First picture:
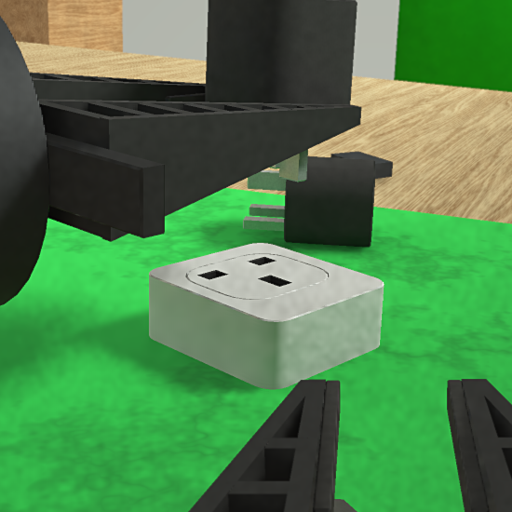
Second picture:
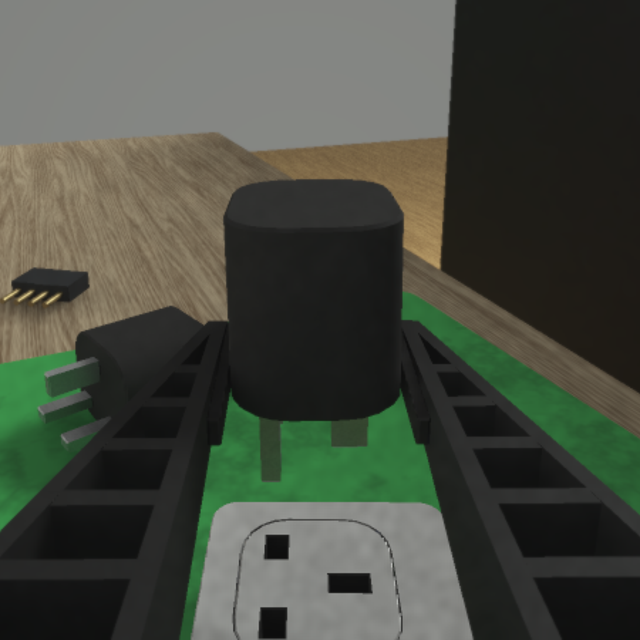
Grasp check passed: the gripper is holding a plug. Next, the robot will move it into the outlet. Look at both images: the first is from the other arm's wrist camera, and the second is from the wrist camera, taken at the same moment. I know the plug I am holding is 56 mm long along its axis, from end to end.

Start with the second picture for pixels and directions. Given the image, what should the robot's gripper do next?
Tilt the plug's rear end 2° towards the camera, pivoting on its leading end. Move the plug 6.5 mm towards the camera. Then slide it straight in.
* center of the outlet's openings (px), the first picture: (258, 274)
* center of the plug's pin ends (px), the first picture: (275, 175)
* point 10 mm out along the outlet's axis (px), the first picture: (259, 245)
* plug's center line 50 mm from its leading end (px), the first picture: (283, 15)
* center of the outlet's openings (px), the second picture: (316, 582)
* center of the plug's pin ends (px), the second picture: (315, 443)
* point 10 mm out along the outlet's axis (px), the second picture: (316, 546)
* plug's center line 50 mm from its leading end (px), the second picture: (312, 228)
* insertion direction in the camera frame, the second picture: [0.00, 0.96, 0.28]
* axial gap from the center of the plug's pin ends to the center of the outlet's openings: 32.0 mm
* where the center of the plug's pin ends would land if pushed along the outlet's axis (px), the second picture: (314, 561)
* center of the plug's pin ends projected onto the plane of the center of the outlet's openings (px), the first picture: (272, 270)
